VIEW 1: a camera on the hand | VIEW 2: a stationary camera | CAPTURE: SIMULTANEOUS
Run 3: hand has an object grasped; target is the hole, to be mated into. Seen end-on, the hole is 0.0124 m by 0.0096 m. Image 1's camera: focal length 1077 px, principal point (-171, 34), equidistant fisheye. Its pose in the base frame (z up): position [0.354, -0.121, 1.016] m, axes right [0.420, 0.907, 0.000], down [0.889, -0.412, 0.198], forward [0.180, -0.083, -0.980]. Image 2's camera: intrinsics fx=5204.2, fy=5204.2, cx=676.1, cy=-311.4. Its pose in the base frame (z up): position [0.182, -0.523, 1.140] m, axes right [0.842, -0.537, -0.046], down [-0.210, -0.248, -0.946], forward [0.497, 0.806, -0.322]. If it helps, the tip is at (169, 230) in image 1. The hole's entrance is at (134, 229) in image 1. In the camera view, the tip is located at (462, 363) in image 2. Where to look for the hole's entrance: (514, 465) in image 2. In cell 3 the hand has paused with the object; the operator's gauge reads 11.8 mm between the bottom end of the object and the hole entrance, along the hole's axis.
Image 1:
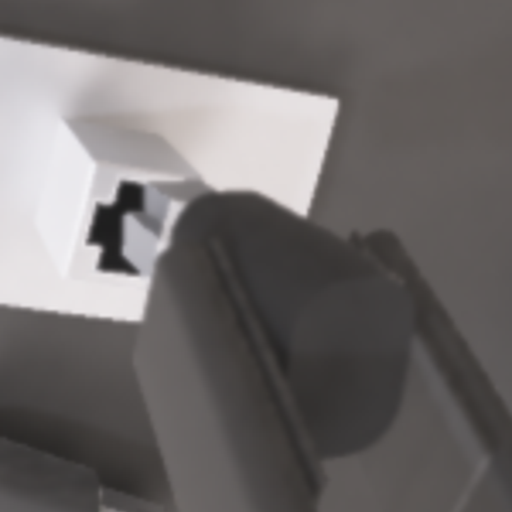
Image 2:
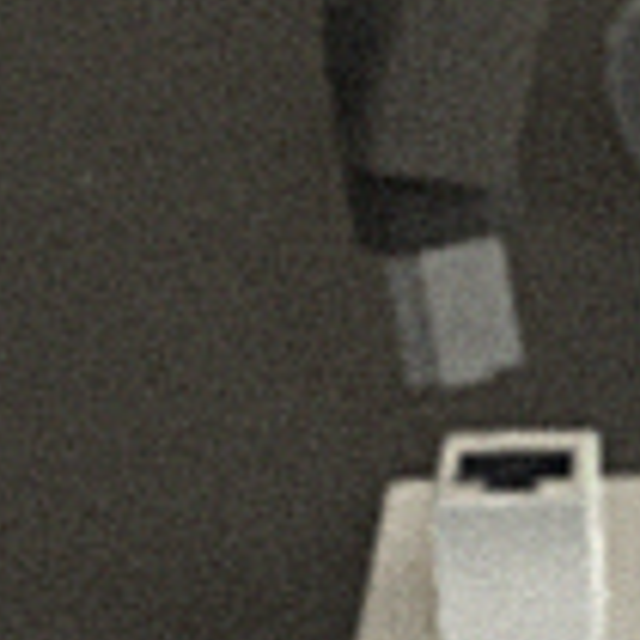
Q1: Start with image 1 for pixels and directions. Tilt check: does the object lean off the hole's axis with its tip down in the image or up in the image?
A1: down
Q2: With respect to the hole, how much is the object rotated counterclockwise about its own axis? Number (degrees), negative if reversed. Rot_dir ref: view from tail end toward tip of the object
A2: +10.3
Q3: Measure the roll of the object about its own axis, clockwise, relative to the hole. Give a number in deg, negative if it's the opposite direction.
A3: -10.3
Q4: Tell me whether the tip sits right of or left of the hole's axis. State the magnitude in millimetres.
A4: right, 0.5 mm
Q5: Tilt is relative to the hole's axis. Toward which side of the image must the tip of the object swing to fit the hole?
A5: Right
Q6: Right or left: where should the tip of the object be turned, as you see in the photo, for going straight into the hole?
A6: right
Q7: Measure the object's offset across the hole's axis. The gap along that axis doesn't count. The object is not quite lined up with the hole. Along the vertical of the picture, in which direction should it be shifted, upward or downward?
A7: Downward
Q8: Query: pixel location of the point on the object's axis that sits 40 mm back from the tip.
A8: (341, 365)
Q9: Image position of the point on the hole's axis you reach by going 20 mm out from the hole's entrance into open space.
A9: (182, 297)
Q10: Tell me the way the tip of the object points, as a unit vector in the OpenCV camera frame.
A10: [-0.06, -0.10, 0.99]
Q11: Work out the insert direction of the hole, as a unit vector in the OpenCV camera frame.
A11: [0.00, -0.20, 0.98]
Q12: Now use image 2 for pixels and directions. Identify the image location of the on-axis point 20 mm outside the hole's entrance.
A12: (503, 287)
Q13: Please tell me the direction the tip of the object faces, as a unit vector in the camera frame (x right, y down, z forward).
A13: [0.15, 0.95, 0.28]
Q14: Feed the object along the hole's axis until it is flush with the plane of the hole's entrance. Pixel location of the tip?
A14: (469, 468)
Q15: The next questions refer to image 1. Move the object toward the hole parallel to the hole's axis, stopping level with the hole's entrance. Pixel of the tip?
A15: (141, 194)
